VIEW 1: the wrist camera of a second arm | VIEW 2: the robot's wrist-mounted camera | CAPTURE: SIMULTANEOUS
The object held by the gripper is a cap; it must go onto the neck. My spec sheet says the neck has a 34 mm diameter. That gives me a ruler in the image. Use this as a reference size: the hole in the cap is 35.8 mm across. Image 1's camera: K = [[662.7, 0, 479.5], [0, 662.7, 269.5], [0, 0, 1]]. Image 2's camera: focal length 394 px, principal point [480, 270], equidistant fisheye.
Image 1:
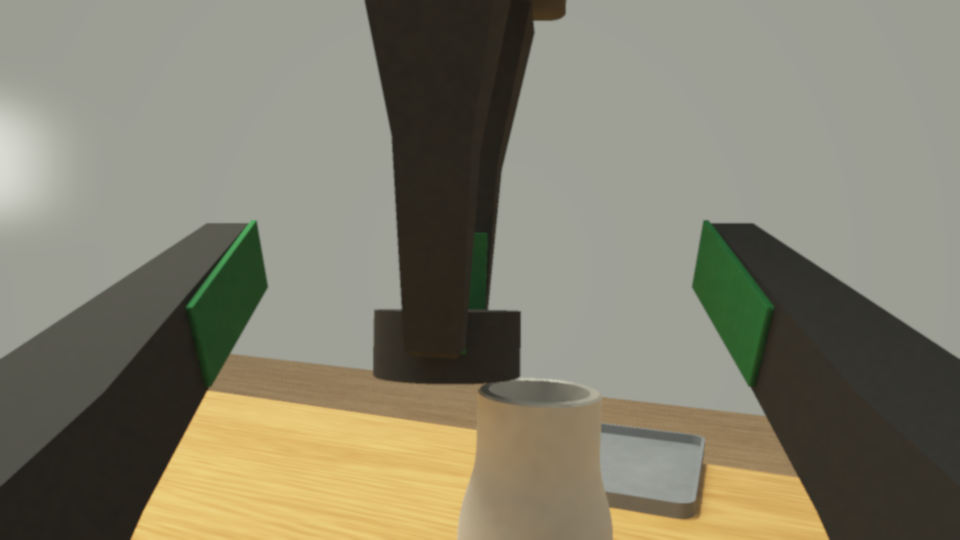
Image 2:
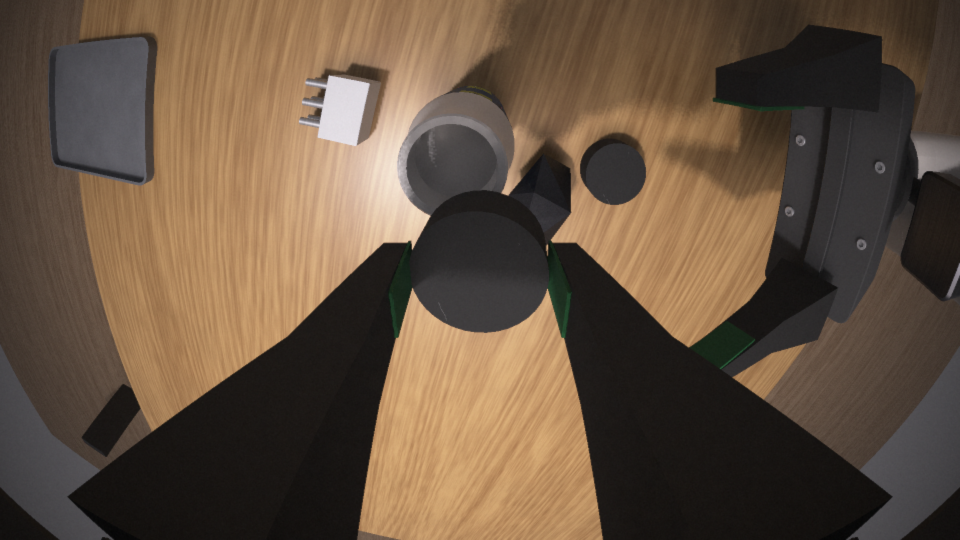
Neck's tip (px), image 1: [539, 390]
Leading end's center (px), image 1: [447, 375]
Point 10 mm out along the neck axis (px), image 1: [540, 354]
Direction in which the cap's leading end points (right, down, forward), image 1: [-0.01, 1.00, -0.04]
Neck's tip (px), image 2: [451, 169]
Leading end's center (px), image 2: [483, 249]
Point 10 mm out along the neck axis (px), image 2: [448, 178]
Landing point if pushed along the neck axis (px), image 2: [483, 242]
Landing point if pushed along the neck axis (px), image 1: [446, 393]
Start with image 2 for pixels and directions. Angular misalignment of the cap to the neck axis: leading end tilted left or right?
Right
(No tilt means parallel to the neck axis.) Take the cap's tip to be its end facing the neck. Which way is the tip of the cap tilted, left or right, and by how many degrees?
Right, 4.0 degrees
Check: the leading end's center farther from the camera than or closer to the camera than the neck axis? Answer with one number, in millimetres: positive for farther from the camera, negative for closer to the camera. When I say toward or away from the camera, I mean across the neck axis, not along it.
22.6
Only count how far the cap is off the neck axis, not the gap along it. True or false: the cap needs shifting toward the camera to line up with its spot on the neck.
True
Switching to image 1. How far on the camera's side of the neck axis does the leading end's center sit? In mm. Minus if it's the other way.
7.5
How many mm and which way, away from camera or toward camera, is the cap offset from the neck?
7.5 mm toward the camera.
